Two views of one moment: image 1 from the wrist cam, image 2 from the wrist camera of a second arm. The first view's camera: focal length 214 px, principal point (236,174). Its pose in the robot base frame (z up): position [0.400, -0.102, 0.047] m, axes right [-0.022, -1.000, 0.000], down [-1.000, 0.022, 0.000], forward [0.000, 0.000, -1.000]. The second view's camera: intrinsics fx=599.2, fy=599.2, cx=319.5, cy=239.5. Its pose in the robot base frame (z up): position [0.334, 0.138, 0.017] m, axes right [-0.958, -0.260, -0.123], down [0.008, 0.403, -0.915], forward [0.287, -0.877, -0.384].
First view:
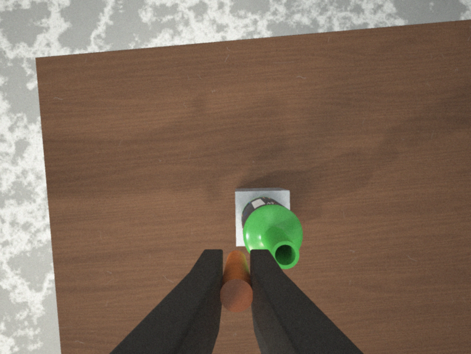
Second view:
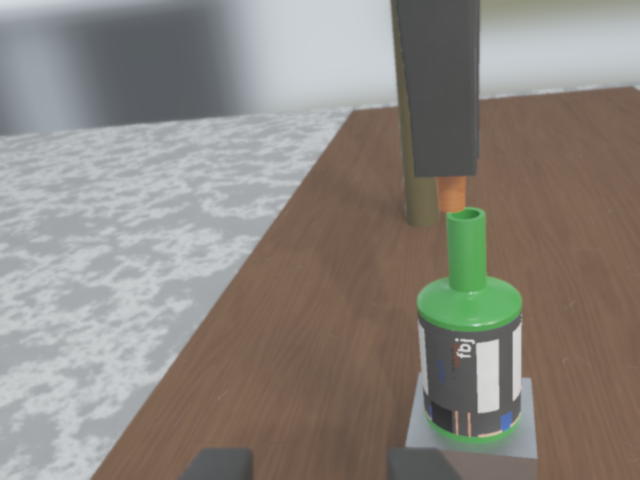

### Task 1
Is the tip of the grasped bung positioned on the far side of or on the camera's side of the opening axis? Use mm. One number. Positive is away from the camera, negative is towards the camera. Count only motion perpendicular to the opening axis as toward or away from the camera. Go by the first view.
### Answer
-12.1
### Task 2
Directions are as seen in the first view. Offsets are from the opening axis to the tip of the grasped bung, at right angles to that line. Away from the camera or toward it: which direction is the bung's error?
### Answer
Toward the camera.
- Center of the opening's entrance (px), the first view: (285,255)
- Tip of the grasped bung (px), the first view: (236,259)
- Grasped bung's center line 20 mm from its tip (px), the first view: (236,276)
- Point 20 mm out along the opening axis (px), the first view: (293,268)
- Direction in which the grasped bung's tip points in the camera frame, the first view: [0.00, 0.00, 1.00]
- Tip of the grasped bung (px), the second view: (451,208)
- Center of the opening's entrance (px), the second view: (465,214)
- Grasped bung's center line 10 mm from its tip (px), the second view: (450,185)
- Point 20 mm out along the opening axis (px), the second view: (464,173)
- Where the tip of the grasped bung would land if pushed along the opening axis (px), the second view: (453,240)
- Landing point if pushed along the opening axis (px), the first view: (236,250)
